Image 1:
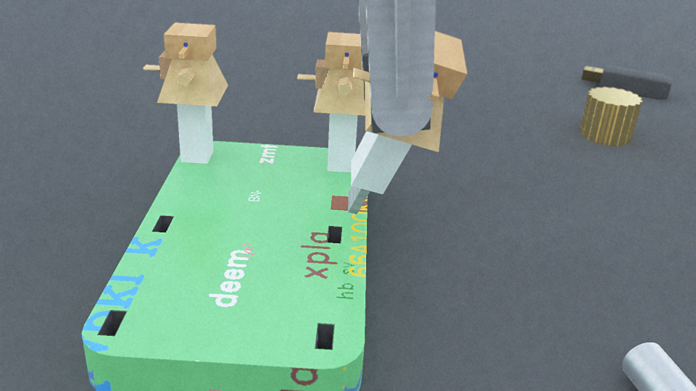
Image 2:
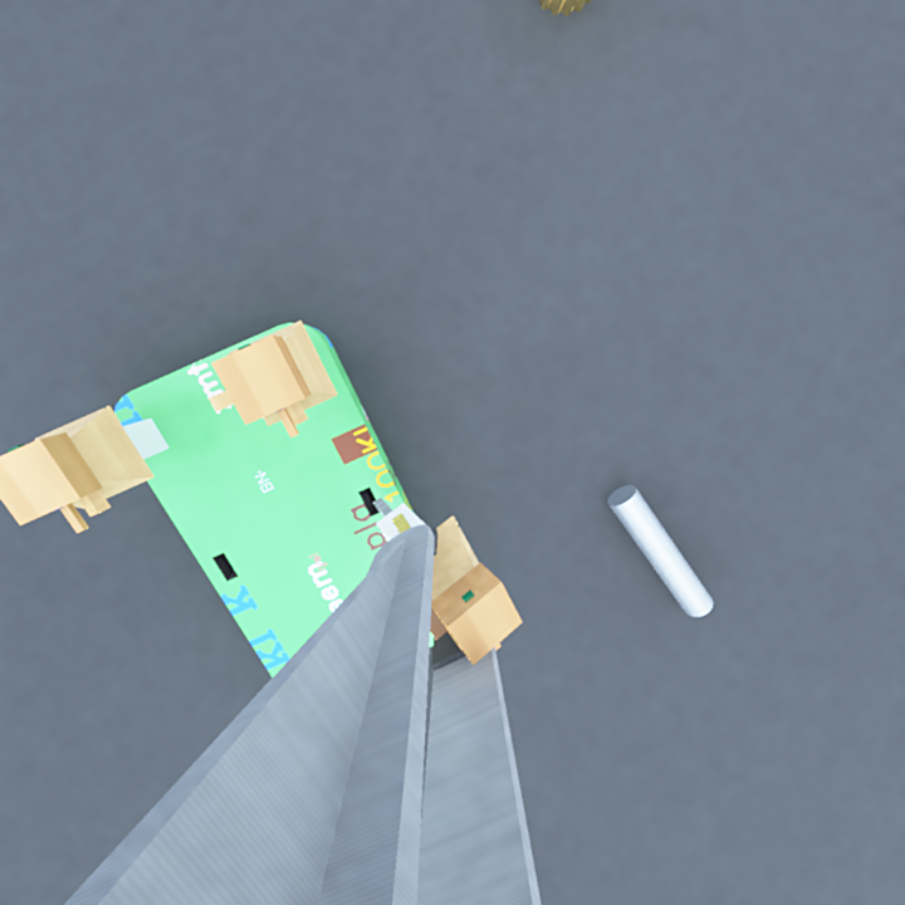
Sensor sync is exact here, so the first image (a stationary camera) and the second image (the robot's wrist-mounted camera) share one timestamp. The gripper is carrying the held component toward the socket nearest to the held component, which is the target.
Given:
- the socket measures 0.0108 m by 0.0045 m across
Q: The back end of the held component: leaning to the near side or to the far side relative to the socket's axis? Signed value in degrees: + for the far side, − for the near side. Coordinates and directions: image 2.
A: 4
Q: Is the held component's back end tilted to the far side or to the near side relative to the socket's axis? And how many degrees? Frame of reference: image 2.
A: 4 degrees to the far side
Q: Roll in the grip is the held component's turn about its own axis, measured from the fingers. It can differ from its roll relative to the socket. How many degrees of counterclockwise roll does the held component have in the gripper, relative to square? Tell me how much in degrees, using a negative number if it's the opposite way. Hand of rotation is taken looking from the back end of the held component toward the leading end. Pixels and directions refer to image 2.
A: 4
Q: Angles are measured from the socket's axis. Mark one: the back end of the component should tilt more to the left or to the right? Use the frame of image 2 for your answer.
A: left
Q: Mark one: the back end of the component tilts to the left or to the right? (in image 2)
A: right
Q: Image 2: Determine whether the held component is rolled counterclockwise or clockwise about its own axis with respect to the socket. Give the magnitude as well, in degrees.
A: 5 degrees counterclockwise
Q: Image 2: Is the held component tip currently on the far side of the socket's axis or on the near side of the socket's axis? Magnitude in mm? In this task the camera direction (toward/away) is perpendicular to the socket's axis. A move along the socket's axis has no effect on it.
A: 3 mm to the near side
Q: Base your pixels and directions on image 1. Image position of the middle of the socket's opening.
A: [334, 234]
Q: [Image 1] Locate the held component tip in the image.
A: [352, 203]
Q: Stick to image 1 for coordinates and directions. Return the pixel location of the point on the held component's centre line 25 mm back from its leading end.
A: [379, 153]
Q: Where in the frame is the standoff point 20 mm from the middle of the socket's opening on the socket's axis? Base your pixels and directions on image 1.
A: [337, 184]
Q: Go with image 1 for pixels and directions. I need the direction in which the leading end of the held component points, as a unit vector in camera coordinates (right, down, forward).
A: [-0.35, 0.65, 0.68]
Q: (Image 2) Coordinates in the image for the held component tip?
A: [382, 508]
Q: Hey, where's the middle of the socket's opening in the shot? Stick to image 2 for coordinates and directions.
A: [370, 502]
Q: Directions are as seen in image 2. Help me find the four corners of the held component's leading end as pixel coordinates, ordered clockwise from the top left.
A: [373, 502], [380, 497], [391, 514], [385, 519]
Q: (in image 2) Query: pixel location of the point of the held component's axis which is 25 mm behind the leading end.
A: [412, 541]
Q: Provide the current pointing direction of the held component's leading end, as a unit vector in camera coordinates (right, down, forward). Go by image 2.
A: [-0.49, -0.31, 0.81]
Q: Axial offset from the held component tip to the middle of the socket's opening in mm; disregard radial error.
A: 13 mm
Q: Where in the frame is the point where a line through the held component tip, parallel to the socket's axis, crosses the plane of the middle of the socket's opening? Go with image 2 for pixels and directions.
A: [383, 497]
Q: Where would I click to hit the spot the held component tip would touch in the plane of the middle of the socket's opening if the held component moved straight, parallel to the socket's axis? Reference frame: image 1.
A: [350, 236]
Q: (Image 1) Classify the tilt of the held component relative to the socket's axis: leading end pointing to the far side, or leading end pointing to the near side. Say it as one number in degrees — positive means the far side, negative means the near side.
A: 17
